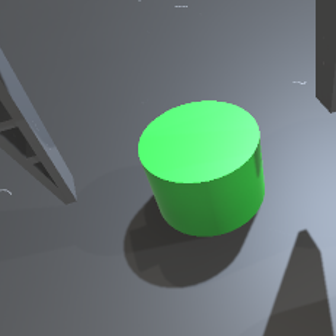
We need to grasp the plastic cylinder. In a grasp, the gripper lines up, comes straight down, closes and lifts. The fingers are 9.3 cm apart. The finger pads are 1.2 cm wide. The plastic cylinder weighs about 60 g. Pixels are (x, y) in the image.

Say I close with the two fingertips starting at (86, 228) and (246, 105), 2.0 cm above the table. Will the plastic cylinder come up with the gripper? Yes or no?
Yes
